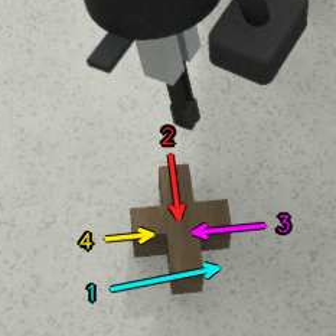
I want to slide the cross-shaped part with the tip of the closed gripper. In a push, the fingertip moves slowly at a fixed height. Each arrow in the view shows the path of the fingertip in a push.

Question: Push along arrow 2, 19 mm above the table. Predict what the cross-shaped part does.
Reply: It slides along with almost no turn.
